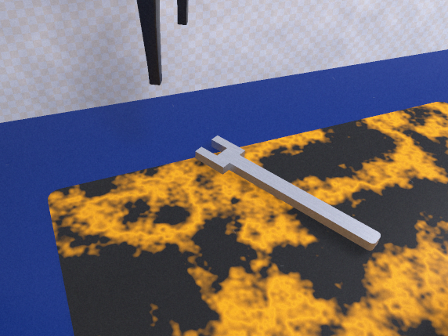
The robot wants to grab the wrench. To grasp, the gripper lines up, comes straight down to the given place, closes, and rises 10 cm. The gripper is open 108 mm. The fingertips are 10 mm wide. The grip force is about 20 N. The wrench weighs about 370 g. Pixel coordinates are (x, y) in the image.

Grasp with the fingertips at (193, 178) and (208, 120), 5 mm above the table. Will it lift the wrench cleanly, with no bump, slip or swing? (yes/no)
no
